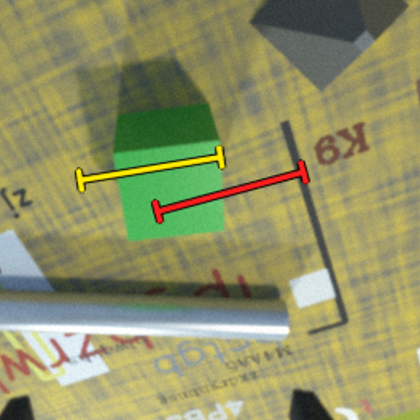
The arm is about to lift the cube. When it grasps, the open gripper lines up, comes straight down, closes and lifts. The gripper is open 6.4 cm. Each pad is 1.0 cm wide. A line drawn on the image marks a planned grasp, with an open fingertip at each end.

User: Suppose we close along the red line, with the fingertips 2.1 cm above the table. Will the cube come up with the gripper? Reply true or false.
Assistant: false
